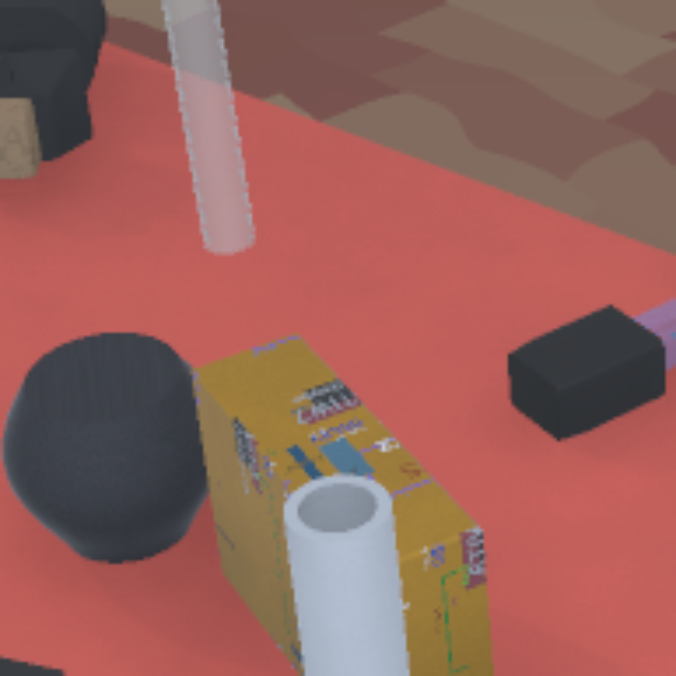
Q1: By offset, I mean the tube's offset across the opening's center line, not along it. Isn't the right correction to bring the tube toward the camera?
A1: Yes

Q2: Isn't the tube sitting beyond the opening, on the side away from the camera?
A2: Yes

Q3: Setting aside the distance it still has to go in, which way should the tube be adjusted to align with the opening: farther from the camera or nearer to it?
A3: Nearer

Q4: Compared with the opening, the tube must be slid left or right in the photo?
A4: Right
